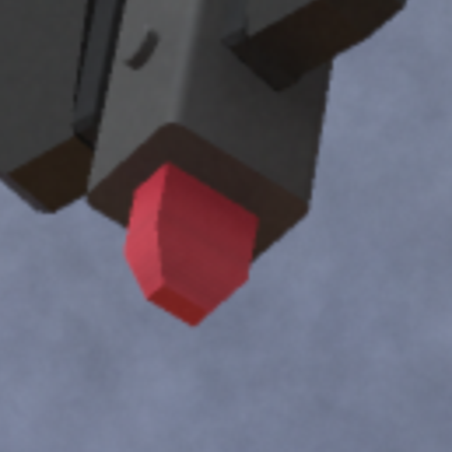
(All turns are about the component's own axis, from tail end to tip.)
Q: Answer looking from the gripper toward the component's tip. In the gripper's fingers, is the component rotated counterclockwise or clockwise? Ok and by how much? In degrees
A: 12.0 degrees clockwise
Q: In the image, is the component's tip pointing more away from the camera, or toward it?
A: Toward
